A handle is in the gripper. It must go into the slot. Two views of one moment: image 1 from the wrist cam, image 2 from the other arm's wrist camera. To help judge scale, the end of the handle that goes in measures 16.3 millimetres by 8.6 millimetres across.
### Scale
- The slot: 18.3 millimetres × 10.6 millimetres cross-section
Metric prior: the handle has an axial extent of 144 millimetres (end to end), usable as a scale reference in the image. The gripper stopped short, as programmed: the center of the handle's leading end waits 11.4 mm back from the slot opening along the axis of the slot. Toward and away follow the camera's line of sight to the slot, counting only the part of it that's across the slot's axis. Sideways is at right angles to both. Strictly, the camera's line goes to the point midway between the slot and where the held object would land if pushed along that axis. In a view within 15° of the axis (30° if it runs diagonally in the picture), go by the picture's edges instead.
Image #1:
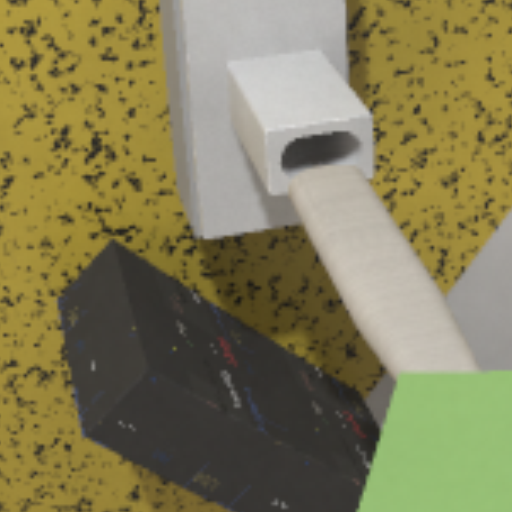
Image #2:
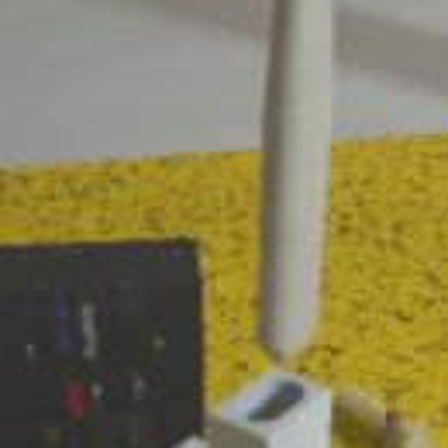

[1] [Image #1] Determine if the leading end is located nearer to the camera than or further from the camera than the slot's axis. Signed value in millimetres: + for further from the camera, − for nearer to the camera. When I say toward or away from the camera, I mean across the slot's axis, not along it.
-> -2
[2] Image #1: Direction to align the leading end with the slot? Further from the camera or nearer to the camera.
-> further
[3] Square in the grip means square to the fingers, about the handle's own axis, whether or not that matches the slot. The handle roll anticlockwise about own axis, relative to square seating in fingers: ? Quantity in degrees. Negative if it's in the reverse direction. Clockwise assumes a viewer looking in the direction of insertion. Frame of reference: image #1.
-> 0.0
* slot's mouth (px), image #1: [321, 155]
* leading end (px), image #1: [321, 177]
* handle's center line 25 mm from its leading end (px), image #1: [355, 236]
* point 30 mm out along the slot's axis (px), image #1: [364, 221]
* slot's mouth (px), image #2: [271, 400]
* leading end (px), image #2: [285, 350]
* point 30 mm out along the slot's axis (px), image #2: [274, 277]
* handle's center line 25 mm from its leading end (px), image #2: [291, 243]
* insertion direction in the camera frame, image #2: [-0.02, 0.79, 0.61]
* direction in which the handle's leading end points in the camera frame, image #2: [-0.04, 0.80, 0.60]
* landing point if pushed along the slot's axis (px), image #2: [284, 395]
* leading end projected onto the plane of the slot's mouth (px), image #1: [306, 153]
